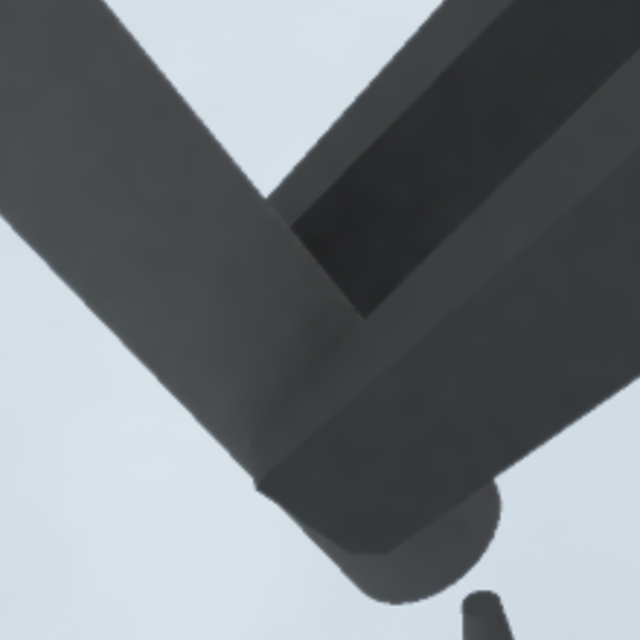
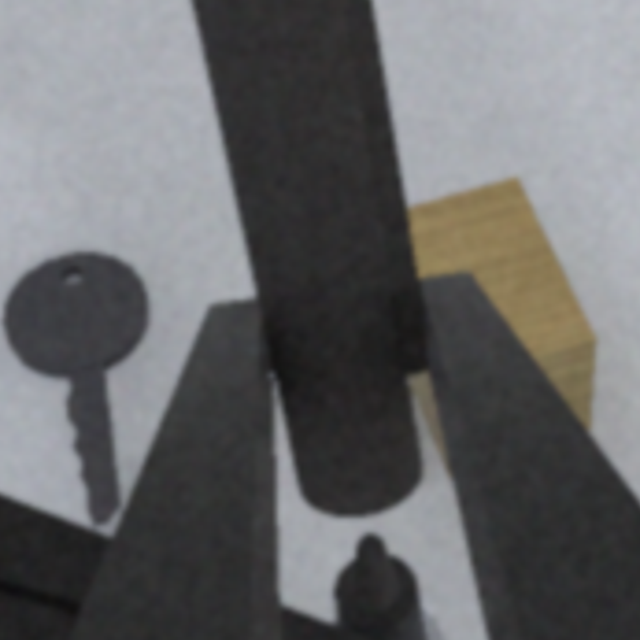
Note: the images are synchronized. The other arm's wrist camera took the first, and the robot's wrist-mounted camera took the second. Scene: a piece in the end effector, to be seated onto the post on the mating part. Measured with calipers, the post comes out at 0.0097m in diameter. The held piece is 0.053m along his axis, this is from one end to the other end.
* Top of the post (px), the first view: (481, 603)
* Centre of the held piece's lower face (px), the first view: (426, 533)
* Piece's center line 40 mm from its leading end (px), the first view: (74, 135)
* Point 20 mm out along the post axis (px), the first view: (439, 388)
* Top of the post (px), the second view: (370, 546)
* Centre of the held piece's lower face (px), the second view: (361, 478)
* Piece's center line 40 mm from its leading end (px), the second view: (287, 103)
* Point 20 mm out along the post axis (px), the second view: (357, 436)
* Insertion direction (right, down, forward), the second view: [0.06, 0.63, 0.77]
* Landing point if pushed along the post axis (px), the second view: (366, 520)
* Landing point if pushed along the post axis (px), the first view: (443, 614)

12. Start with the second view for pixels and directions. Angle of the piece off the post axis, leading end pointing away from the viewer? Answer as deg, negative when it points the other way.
-21.6

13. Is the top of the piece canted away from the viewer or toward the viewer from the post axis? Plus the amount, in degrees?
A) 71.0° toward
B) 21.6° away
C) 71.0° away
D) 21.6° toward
B

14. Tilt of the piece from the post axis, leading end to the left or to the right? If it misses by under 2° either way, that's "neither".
Right

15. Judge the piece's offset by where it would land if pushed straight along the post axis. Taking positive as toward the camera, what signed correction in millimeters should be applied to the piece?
+2.9 mm
